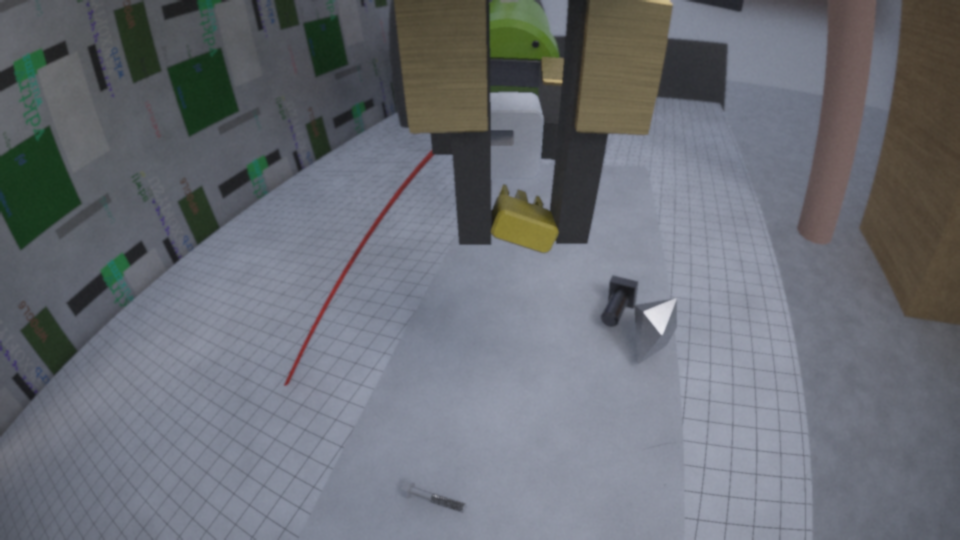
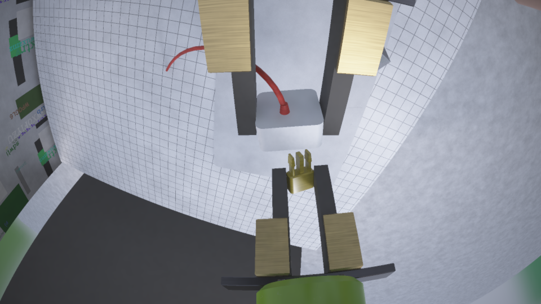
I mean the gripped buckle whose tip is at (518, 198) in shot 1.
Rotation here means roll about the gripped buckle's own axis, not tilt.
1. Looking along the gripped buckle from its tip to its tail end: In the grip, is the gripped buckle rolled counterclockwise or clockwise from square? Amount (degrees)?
Counterclockwise, 20°
